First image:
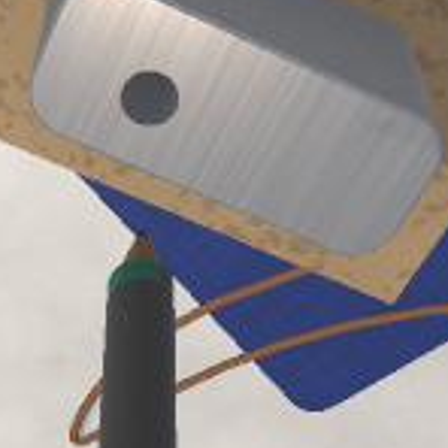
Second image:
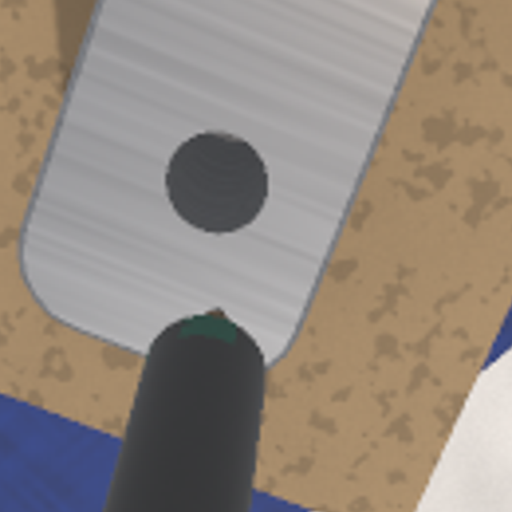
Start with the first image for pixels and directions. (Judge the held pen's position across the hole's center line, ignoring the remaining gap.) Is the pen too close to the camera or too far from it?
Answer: Too far
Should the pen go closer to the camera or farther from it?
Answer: Closer
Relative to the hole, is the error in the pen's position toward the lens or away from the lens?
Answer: Away from the lens
